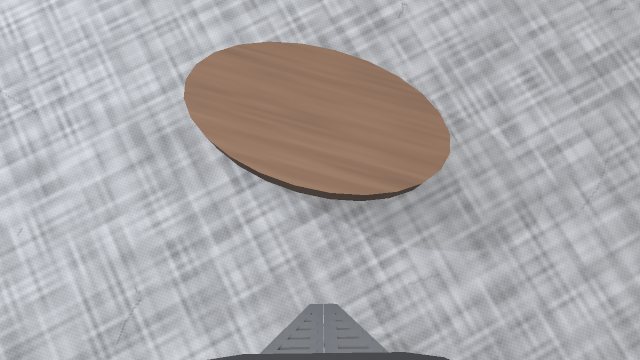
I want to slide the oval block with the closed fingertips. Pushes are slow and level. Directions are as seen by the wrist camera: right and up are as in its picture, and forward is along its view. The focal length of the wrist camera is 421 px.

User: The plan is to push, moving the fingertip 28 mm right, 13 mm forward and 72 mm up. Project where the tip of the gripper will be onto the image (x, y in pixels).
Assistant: [401, 94]

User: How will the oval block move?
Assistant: It slides, and turns counterclockwise by about 40° (seen from above).
